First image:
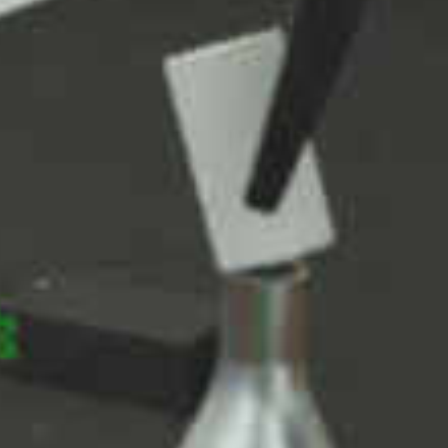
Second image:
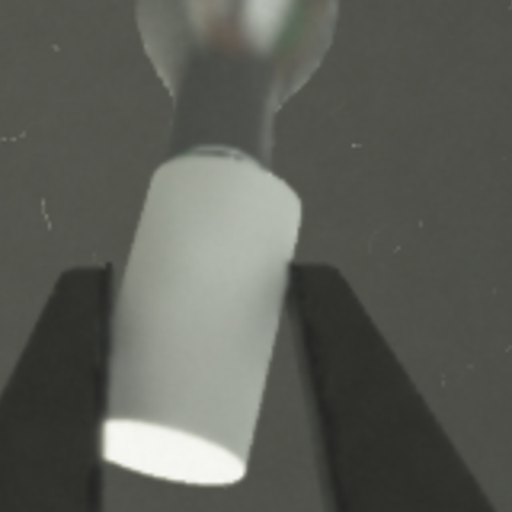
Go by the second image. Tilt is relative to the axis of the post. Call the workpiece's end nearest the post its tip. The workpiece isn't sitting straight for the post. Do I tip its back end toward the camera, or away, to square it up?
Toward
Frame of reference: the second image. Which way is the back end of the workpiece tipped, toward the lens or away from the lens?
Away from the lens
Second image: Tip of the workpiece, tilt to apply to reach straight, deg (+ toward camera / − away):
-18°
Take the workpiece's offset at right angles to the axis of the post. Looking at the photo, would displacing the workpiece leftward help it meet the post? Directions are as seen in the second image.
Yes
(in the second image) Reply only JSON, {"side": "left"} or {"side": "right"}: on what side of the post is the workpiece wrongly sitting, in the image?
{"side": "right"}
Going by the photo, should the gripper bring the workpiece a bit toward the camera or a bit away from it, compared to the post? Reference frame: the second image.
A bit away from the camera, 2 mm.
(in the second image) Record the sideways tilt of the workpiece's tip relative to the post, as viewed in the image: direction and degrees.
Right, 7°
